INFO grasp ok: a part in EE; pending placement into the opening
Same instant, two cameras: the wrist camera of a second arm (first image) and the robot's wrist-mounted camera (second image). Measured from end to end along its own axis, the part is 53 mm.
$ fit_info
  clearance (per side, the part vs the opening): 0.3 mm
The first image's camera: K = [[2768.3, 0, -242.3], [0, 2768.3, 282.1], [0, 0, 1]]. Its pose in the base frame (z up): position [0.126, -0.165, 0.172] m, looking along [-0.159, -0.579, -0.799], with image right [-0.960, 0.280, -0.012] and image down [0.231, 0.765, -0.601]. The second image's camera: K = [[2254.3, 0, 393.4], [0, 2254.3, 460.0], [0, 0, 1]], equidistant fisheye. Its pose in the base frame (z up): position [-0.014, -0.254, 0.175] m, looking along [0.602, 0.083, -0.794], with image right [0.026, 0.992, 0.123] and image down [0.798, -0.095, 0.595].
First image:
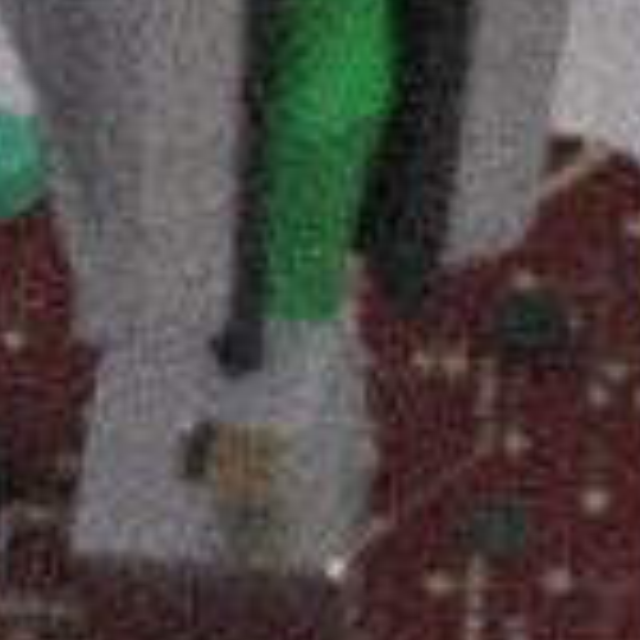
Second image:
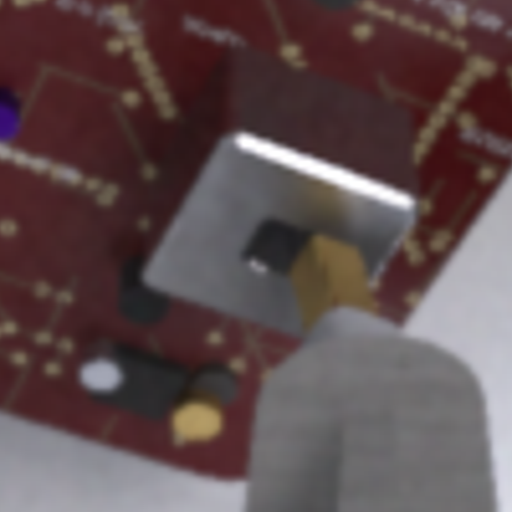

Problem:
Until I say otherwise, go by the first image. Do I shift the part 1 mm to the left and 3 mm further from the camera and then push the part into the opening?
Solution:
Not yet. Swing the part's rear end 7.4° to the left and 6.6° further from the camera, pivoting on its tip. Twist it 3.5° anticlockwise, as seen from its rear end. Then make that move, and guide it straight in.

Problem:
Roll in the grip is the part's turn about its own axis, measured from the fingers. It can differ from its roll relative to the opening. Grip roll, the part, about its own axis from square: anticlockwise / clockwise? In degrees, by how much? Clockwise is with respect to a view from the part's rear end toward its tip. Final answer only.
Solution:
Clockwise, 31.9°
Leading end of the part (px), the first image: (244, 470)
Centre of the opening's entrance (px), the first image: (219, 453)
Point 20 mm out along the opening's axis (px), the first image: (198, 246)
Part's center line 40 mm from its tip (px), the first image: (318, 68)
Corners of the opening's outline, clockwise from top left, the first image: (184, 419), (262, 424), (254, 487), (175, 482)
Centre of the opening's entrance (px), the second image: (280, 247)
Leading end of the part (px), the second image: (324, 261)
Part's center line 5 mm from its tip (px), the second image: (335, 301)
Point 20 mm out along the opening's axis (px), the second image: (281, 437)
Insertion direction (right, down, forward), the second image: [-0.04, -0.72, 0.69]
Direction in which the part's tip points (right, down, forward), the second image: [-0.19, -0.64, 0.74]
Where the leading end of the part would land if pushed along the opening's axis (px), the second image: (323, 241)
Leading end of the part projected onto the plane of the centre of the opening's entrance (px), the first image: (246, 491)
